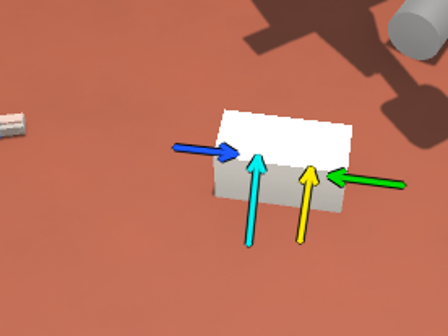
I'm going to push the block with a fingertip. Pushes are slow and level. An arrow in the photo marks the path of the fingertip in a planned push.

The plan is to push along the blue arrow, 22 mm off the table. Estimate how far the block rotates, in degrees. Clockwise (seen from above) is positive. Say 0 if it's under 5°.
0
